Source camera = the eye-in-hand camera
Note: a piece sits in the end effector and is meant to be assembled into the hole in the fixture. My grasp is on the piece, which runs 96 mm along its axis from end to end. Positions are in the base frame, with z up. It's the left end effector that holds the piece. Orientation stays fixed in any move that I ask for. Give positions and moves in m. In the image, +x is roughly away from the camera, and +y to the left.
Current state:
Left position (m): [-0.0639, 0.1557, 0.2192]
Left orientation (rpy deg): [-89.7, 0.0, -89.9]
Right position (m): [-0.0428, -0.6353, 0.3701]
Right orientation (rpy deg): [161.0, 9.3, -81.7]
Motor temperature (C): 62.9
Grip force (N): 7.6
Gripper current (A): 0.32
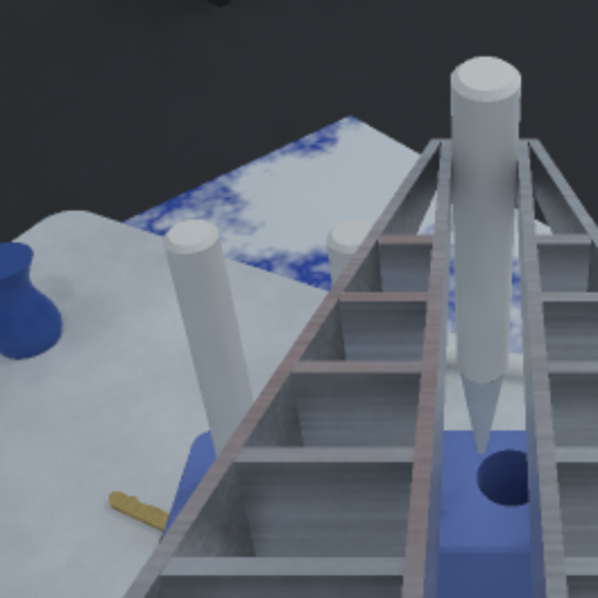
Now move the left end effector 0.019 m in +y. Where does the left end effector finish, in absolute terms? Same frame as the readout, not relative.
[-0.0639, 0.1747, 0.2192]
